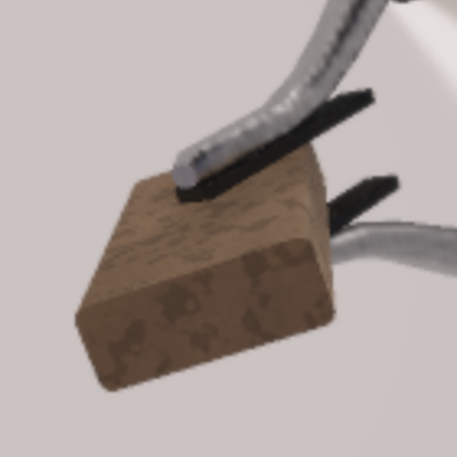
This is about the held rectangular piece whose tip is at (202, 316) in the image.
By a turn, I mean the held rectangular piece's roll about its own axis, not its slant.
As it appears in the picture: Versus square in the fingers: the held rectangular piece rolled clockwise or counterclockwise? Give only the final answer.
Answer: counterclockwise

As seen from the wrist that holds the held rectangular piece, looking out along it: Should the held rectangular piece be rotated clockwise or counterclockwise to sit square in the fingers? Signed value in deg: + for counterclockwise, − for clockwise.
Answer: 3
